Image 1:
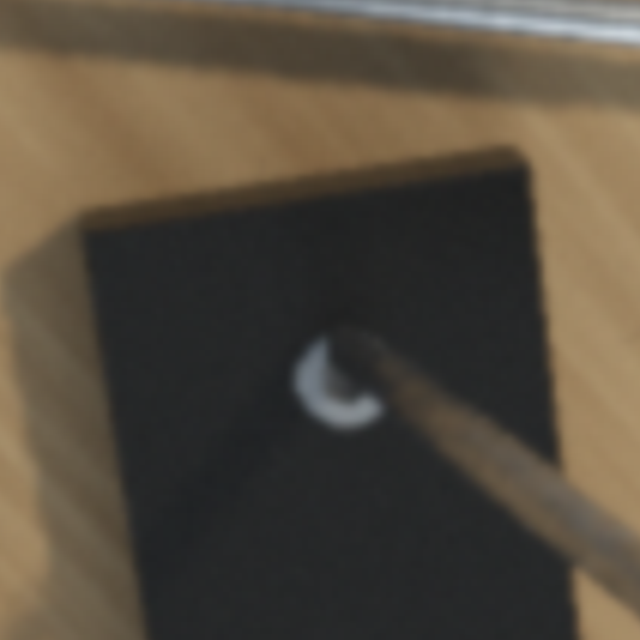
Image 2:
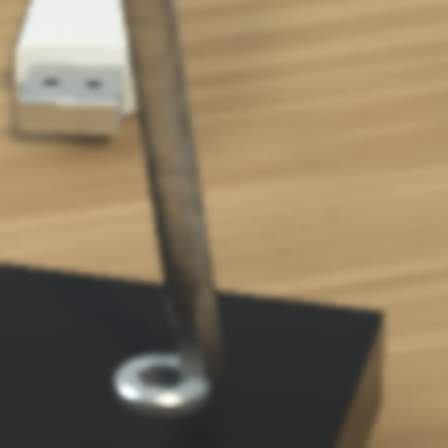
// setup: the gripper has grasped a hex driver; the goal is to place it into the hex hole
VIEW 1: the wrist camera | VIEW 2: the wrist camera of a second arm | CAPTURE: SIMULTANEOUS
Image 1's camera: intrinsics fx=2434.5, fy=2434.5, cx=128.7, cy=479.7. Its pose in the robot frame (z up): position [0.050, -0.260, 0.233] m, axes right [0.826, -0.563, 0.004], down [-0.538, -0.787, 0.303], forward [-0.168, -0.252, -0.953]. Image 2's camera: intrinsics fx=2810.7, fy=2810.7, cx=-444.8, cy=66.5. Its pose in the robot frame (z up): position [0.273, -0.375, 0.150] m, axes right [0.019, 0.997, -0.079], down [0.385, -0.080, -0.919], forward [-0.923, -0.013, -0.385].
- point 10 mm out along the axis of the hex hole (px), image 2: [163, 284]
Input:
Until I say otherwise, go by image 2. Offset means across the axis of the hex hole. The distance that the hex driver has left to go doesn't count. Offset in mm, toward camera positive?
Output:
0.9 mm
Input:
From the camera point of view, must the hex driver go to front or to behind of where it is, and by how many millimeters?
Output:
To behind, 0.9 mm
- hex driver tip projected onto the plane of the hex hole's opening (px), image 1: [343, 342]
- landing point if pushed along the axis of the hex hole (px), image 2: [201, 382]
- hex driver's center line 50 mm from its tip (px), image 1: [575, 525]
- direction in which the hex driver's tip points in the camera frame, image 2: [0.24, 0.80, 0.55]
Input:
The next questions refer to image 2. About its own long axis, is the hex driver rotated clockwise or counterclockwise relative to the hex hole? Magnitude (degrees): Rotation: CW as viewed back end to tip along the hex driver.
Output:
Unclear from this view: probably between 27° clockwise and 1° counterclockwise. A closer look or another angle would help.
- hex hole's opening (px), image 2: [162, 376]
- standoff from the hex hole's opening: 1.7 mm
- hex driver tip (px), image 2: [201, 366]
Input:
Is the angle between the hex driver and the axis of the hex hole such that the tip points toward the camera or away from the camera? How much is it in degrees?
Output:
away, 13°
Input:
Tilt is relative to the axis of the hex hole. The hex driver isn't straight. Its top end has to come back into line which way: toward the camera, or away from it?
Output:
away
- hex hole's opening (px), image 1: [347, 380]
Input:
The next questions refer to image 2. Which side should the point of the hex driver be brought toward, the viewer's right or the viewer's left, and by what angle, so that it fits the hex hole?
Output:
The viewer's left, 7°
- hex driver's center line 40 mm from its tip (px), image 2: [152, 32]
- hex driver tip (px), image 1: [344, 346]
